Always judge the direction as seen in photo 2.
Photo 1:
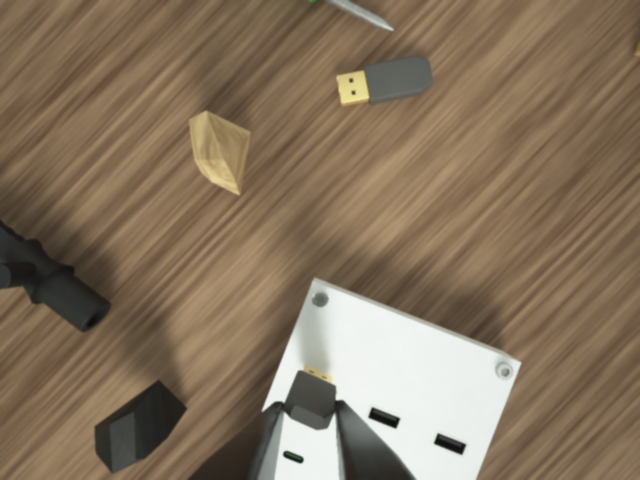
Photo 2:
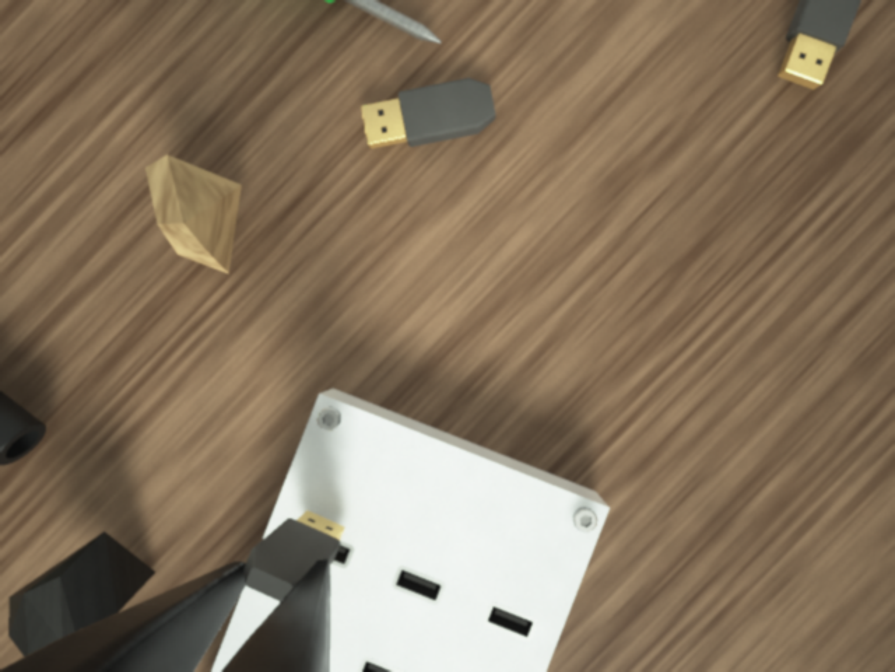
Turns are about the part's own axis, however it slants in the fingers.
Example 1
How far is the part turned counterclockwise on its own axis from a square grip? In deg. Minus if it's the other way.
-23.8
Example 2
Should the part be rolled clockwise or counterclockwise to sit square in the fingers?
counterclockwise
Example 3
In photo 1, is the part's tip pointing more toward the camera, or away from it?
away
